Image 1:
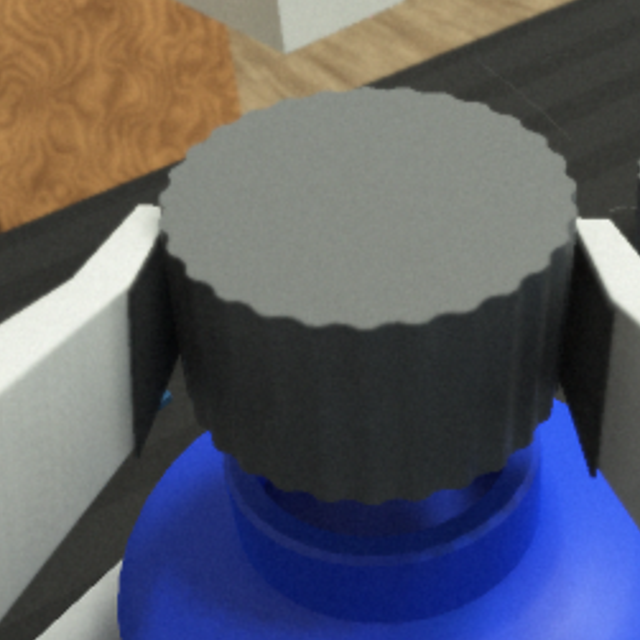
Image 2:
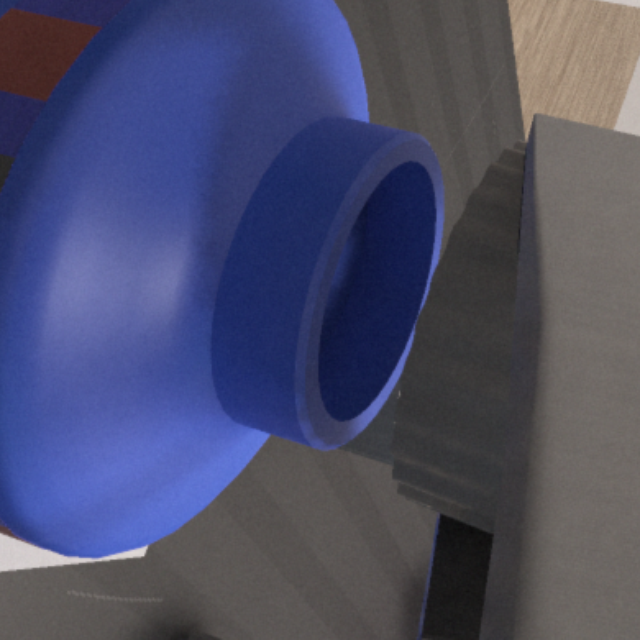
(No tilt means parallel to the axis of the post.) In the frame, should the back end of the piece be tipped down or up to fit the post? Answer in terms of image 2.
up
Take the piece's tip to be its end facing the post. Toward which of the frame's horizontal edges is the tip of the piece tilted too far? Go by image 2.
Toward the top edge
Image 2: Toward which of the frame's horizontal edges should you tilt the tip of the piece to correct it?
Toward the bottom edge
